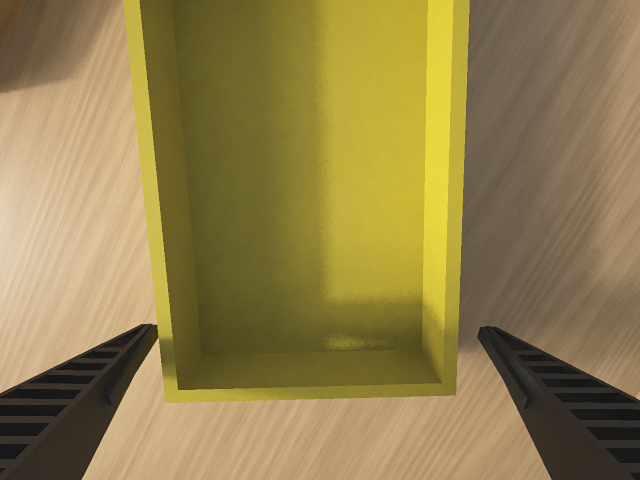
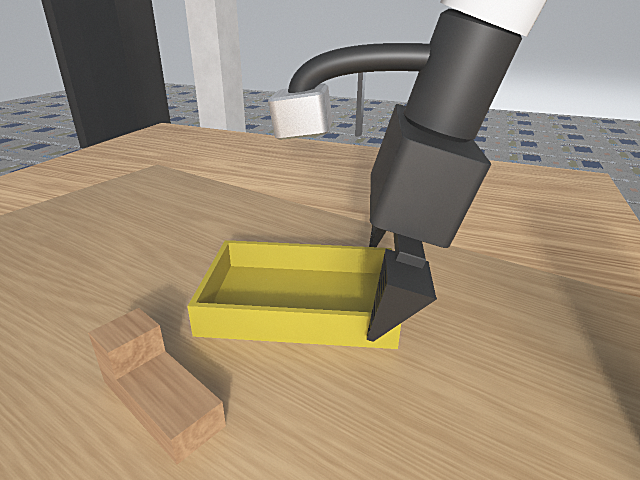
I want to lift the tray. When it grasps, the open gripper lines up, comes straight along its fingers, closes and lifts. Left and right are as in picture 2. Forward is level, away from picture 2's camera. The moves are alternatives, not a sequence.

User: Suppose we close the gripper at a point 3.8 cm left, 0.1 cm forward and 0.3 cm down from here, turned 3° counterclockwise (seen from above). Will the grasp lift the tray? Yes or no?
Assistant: Yes

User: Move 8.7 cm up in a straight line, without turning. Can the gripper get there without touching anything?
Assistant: Yes.

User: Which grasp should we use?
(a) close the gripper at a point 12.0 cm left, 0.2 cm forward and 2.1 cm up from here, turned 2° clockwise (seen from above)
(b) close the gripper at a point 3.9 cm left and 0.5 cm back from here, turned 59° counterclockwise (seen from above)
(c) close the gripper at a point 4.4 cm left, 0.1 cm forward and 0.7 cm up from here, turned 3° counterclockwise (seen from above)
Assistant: (c)

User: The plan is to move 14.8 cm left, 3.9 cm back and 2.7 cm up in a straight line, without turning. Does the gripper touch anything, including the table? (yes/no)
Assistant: yes

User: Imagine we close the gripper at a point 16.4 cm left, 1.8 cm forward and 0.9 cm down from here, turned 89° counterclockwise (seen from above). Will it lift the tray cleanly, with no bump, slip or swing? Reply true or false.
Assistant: false

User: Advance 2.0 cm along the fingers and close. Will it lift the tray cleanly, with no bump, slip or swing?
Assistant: No.

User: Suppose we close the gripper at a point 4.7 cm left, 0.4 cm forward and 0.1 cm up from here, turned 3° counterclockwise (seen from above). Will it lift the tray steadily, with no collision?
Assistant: Yes

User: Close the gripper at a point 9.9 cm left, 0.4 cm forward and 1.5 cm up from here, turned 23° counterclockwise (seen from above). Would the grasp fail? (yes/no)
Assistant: yes

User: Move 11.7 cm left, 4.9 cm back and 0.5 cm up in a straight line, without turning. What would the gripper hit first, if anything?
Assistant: The tray
